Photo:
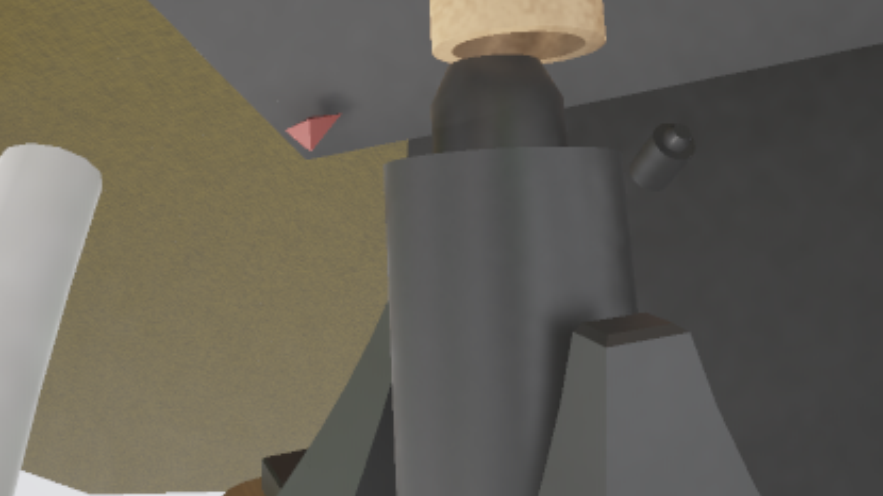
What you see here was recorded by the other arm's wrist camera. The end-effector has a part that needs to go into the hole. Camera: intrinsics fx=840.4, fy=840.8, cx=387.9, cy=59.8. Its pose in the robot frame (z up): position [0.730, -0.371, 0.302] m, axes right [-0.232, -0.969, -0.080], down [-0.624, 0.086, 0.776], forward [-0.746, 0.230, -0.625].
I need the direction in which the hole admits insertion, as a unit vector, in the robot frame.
[0.45, 0.00, -0.89]
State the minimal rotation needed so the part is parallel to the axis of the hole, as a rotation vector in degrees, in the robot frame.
[0, 0, 0]
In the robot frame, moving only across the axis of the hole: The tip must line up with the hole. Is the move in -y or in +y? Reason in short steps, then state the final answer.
Move right ≈ 2.8 mm, along [-0.09, -1.00, -0.04]
Move away from the camera ≈ 0.3 mm, along [-0.89, 0.10, -0.45]
y: 2.8 × -1.0 + 0.3 × 0.1 = -2.8 mm
=> -y
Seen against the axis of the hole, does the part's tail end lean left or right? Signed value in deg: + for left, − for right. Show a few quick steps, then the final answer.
Tip at [493, 64]
30 mm back along its center line: [513, 342]
If it were straight, that would be at [511, 343]
The difference has a component of 2.0 px right
At about 9.58 px/mm, that's 2.0 / 9.58 = 0.2 mm
Its tail end leans asin(0.2 / 30) = 0° that way
=> 0
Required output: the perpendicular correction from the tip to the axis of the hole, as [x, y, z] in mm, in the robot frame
[-0.5, -2.8, -0.2]
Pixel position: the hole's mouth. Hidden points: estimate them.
[517, 48]
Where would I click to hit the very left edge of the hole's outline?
[451, 52]
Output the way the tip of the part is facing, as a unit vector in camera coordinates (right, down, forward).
[-0.04, -0.98, 0.22]
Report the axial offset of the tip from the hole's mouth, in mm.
1.8
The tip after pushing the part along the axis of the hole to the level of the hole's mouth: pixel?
[492, 49]
